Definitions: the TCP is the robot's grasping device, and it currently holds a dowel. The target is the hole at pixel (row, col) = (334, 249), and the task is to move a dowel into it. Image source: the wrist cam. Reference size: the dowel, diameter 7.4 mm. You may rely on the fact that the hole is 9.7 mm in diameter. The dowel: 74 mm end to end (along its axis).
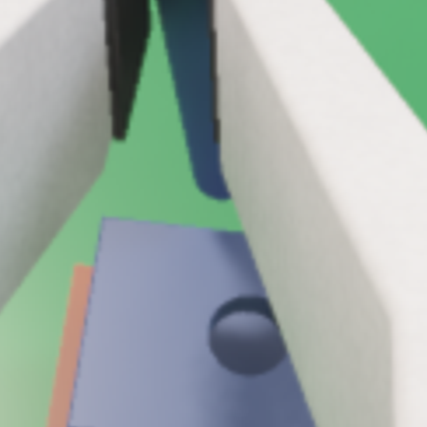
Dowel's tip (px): [224, 172]
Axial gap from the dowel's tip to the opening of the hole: 8 mm
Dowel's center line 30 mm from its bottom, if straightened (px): [242, 40]
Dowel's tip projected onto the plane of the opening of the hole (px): [220, 203]
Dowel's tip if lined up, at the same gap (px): [254, 307]
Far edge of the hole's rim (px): [255, 295]
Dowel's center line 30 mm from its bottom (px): [202, 44]
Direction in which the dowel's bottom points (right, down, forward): [0.03, 0.57, 0.82]
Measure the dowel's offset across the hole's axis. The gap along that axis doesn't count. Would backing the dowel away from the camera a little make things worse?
Yes
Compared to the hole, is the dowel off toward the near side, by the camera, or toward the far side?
Toward the far side, 16 mm.
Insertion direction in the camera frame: [-0.11, 0.58, 0.81]
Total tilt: 8°
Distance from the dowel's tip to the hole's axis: 17 mm
